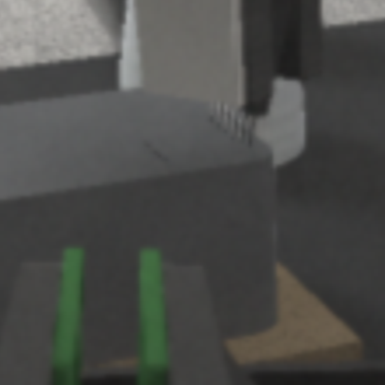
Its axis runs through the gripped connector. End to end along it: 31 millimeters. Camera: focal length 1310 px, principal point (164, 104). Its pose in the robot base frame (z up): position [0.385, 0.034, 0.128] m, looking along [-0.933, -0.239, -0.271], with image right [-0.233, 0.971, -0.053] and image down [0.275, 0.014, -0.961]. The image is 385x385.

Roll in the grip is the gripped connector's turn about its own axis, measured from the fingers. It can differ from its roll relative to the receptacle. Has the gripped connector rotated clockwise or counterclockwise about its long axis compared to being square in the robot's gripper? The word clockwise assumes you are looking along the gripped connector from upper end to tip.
Clockwise
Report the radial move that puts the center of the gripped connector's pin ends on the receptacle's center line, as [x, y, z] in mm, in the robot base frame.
[-0.9, -14.6, 0.0]
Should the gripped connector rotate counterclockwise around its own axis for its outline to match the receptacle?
No
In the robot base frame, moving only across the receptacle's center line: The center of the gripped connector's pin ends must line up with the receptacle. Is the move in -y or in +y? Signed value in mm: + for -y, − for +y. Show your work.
Move right ≈ -14.0 mm, along [-0.23, 0.97, 0.00]
Move away from the camera ≈ 4.2 mm, along [-0.97, -0.23, 0.00]
y: -14.0 × 0.97 + 4.2 × -0.23 = -14.5 mm
Final answer: 14.5
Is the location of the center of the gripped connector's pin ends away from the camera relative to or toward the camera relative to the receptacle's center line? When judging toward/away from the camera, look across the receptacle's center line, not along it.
Toward
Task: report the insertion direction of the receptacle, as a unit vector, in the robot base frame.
[0.00, 0.00, -1.00]
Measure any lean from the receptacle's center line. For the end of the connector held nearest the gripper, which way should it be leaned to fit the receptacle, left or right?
left
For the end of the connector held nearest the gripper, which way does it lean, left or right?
right
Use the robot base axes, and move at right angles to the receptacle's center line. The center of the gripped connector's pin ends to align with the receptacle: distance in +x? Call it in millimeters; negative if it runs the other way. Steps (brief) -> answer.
Move right ≈ -14.0 mm, along [-0.23, 0.97, 0.00]
Move away from the camera ≈ 4.2 mm, along [-0.97, -0.23, 0.00]
x: -14.0 × -0.23 + 4.2 × -0.97 = -0.9 mm
Final answer: -0.9
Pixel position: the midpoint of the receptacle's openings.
(154, 150)
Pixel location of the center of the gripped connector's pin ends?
(228, 134)
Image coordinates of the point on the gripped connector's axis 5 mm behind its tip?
(233, 109)
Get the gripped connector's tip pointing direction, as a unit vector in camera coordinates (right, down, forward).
[-0.17, 0.94, 0.29]
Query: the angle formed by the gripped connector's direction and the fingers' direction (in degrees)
13°
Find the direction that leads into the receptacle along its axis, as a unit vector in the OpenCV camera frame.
[0.05, 0.96, 0.27]
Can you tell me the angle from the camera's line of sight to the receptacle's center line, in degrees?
72°
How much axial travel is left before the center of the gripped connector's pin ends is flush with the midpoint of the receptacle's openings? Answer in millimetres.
3.6 mm
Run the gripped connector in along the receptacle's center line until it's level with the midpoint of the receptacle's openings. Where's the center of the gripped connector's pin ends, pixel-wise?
(229, 153)
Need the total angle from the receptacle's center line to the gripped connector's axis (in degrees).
13°
